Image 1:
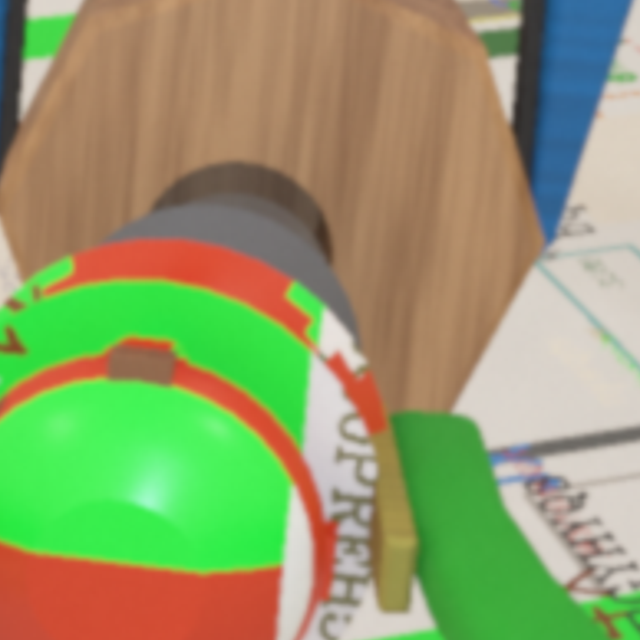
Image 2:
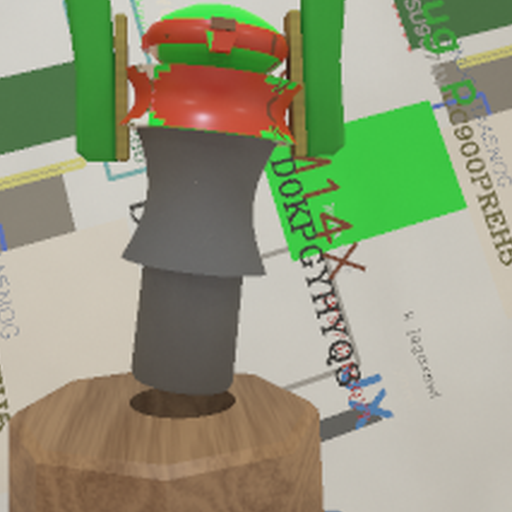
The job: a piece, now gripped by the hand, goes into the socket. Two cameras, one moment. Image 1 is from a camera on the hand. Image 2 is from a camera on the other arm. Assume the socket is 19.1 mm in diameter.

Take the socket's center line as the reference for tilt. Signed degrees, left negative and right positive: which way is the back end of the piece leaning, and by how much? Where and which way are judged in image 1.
-8°
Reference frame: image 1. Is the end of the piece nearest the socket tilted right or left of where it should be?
right
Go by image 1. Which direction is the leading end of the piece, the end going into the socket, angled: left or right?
right
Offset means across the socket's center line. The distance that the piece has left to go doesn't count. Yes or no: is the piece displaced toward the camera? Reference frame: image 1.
No
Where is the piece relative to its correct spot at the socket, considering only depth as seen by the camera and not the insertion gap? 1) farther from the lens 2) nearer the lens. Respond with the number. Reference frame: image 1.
1
